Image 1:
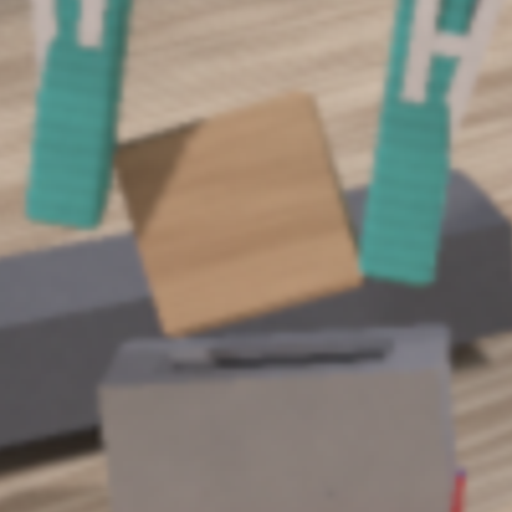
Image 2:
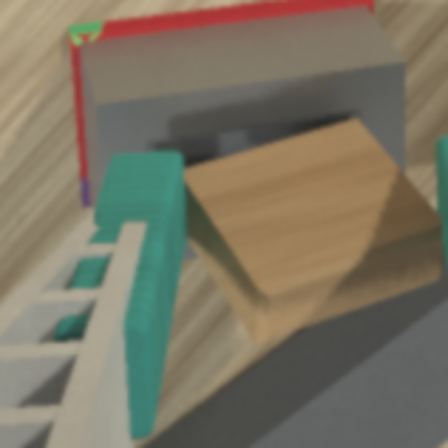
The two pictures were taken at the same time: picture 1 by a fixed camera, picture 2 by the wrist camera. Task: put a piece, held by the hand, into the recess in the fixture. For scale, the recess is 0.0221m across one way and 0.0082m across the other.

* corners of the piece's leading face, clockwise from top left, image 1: (177, 338), (184, 335), (363, 283), (358, 286)
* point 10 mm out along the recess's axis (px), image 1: (268, 261)
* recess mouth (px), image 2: (257, 166)
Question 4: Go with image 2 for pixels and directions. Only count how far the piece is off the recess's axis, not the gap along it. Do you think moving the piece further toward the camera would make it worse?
Yes
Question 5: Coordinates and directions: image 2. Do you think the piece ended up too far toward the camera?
Yes
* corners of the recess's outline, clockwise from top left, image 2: (155, 147), (353, 118), (354, 184), (159, 214)
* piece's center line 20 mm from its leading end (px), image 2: (353, 283)
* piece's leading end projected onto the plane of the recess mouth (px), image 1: (275, 361)
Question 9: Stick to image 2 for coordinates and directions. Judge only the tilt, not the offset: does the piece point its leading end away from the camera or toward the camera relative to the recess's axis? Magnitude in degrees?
toward, 13.5°
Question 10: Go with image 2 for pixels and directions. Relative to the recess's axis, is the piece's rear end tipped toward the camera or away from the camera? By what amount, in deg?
away, 13.5°
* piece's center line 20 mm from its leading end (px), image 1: (212, 122)
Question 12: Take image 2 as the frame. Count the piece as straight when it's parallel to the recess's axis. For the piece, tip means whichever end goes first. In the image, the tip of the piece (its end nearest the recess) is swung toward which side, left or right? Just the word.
left
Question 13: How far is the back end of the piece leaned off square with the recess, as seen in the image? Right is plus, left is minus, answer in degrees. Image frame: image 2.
9.3°
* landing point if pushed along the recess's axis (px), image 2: (255, 143)
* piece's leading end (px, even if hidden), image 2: (266, 166)
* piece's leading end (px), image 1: (270, 311)
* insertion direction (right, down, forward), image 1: [0.04, 0.95, 0.30]
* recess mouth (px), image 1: (277, 355)
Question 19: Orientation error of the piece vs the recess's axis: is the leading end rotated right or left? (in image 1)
right
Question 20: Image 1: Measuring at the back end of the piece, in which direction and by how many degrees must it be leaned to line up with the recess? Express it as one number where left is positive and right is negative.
-12.1°
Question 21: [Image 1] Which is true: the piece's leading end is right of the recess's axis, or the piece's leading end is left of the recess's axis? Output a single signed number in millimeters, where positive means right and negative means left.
0
